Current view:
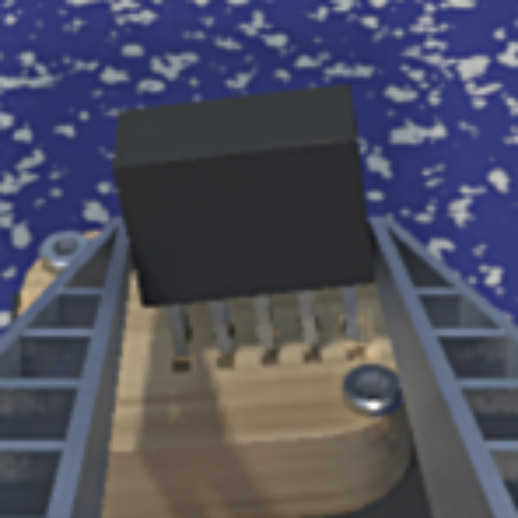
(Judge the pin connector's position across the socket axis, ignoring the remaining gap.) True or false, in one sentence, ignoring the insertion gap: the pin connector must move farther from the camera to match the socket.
False, it must not move farther from the camera.

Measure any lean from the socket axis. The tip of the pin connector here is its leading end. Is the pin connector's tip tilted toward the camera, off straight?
Yes.

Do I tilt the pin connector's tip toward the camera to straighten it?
No.

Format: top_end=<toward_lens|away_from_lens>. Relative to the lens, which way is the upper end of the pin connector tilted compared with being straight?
top_end=away_from_lens

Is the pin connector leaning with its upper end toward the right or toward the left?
Its upper end is leaning toward the left.

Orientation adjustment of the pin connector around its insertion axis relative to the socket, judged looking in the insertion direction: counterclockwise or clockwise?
counterclockwise

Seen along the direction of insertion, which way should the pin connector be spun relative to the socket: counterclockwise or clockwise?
It should be spun counterclockwise.
